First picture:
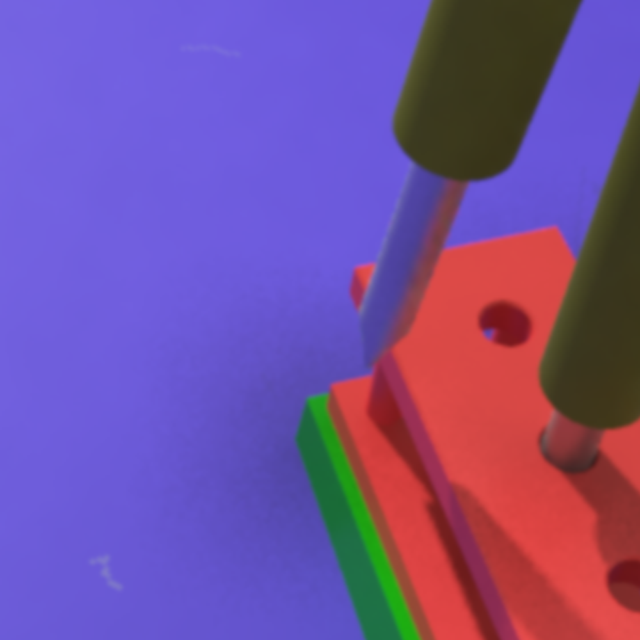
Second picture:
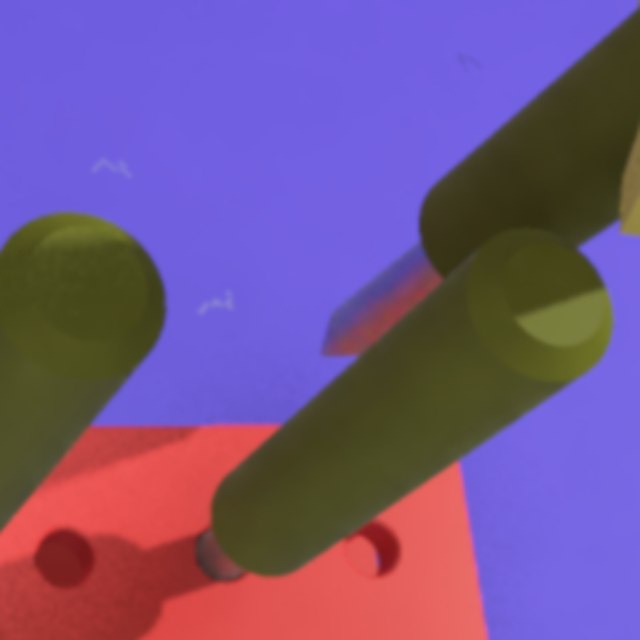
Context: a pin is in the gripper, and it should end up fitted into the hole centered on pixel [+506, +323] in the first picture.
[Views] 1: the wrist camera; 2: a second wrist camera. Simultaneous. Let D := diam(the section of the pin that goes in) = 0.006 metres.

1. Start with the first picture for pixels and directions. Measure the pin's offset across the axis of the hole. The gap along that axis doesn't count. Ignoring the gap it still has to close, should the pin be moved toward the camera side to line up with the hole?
No
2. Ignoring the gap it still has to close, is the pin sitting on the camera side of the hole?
Yes
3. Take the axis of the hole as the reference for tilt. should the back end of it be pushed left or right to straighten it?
left
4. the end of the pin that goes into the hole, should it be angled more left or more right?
right
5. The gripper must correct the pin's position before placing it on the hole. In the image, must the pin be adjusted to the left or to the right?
To the right
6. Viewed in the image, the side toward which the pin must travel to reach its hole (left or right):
Right
